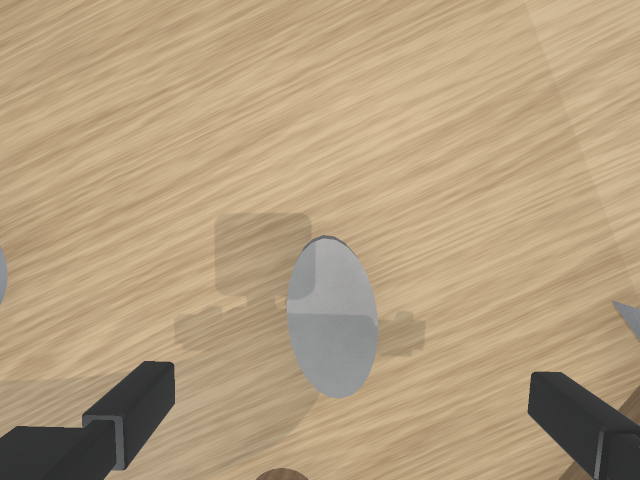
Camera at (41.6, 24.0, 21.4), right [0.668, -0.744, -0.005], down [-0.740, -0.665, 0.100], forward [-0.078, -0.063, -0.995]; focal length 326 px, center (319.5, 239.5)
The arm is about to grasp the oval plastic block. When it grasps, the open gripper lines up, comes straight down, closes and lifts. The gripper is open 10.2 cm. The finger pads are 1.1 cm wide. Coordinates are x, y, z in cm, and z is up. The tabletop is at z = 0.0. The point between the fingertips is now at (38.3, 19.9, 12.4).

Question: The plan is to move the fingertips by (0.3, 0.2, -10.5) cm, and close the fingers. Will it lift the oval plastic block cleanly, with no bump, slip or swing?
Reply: Yes.
